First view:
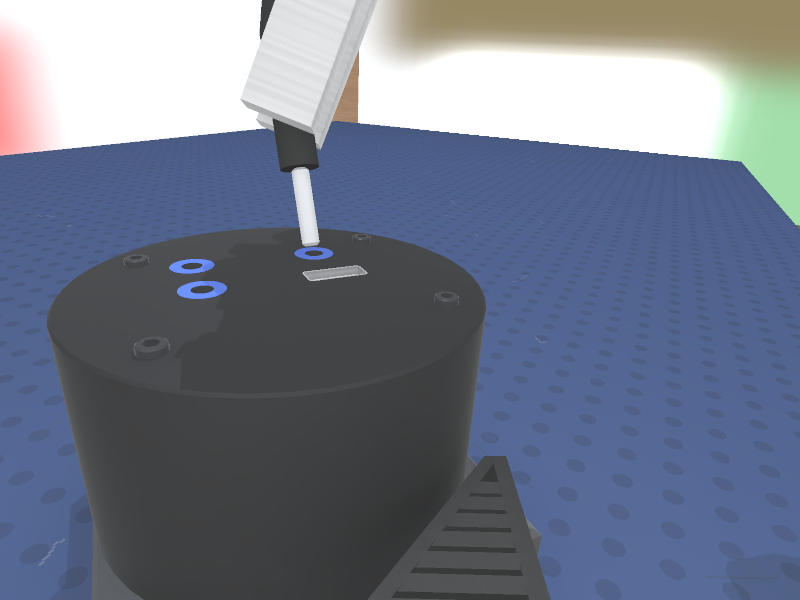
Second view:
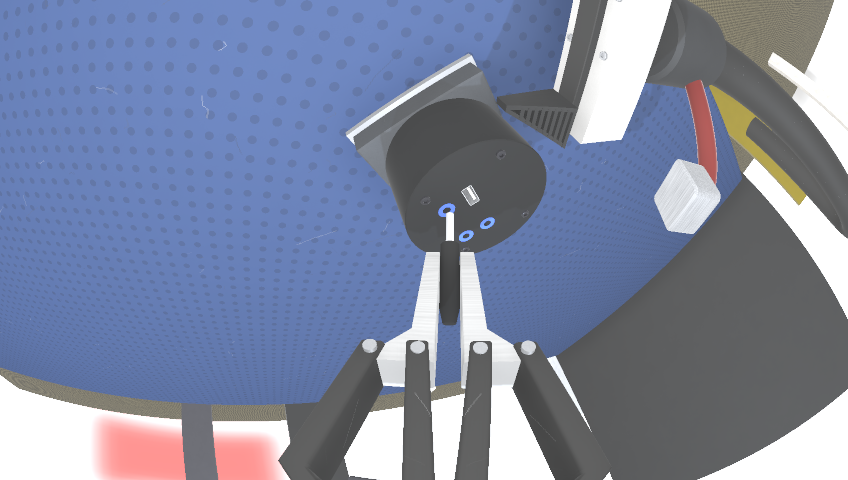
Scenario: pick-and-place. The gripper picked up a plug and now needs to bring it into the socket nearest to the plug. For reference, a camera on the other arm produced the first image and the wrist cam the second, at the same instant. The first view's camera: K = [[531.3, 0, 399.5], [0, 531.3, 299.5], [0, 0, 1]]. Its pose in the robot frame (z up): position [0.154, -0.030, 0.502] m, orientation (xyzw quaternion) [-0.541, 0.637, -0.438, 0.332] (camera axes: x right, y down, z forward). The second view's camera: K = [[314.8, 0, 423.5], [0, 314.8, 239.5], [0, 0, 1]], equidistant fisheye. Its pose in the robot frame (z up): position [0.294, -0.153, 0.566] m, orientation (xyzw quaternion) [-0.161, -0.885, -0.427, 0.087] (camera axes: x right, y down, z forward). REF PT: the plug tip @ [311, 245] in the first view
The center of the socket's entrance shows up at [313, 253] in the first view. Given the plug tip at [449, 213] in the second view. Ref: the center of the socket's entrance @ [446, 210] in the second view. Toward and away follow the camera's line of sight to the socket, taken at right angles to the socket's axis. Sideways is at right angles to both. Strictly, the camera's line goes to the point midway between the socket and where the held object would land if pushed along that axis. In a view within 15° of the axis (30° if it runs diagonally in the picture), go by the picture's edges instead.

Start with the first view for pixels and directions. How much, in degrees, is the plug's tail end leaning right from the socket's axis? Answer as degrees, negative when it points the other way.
-8
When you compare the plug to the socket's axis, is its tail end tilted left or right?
Left
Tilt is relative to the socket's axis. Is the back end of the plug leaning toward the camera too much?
No
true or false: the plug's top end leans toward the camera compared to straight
false
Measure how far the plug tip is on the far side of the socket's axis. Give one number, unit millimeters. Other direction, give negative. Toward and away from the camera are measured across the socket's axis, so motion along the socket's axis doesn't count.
-0.8
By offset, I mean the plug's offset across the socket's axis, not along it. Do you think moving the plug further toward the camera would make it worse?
Yes
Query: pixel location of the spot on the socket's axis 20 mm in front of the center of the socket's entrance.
[312, 167]
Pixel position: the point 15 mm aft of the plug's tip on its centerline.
[301, 181]
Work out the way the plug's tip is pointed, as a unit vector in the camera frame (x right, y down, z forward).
[0.14, 0.99, 0.07]
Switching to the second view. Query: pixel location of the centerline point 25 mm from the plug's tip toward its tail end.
[449, 258]
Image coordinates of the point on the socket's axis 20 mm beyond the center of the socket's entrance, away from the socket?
[461, 239]
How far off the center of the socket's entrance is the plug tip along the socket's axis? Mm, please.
2.1 mm
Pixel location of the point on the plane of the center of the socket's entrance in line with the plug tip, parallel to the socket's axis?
[448, 210]
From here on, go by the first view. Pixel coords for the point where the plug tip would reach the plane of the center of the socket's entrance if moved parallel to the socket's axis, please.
[311, 254]
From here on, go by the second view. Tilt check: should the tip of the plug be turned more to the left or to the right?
left
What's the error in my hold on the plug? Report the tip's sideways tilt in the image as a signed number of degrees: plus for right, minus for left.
22°
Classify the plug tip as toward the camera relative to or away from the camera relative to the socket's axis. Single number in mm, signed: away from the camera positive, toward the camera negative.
+0.7
